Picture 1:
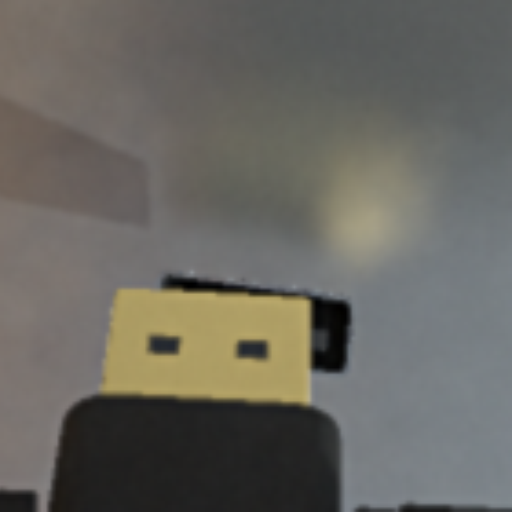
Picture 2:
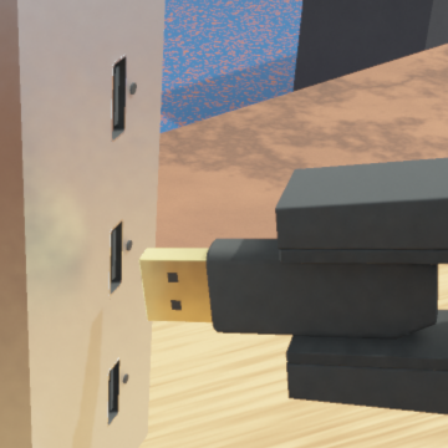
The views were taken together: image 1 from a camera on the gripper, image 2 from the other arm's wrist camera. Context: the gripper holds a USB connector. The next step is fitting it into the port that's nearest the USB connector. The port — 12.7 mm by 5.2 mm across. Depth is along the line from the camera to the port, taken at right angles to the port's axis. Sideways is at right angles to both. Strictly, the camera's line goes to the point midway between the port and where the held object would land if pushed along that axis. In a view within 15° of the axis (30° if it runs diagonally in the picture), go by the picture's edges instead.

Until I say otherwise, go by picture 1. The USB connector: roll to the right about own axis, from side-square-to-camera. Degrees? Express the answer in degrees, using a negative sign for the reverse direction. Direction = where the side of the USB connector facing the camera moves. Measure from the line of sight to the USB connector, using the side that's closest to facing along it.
0
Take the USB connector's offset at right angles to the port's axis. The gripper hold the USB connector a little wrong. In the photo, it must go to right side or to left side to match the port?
Right side
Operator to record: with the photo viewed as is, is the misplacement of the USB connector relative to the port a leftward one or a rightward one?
Leftward
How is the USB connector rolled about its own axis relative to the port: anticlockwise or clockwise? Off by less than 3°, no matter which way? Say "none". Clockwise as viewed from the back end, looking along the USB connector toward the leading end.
none
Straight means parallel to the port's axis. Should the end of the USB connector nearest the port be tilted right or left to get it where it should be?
right
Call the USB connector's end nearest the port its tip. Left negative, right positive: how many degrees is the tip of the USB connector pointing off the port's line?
-10°
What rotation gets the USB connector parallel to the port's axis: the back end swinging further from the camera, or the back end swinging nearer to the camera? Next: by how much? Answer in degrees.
nearer, 3°
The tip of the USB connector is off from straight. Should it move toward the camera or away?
away
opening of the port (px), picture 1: [253, 323]
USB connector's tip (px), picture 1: [210, 322]
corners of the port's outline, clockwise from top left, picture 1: [161, 273], [352, 301], [345, 374], [155, 346]
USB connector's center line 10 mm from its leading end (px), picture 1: [202, 426]
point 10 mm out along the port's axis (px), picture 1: [223, 405]
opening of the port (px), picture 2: [116, 258]
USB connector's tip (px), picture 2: [146, 284]
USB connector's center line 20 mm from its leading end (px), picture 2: [261, 286]
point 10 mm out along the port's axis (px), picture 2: [168, 269]
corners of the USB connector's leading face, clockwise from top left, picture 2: [145, 247], [154, 309], [146, 321], [138, 259]
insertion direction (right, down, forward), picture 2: [-0.89, -0.24, 0.39]
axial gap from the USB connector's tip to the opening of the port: 7 mm
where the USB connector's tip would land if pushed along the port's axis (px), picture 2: [107, 275]
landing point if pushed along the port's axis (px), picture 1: [233, 265]
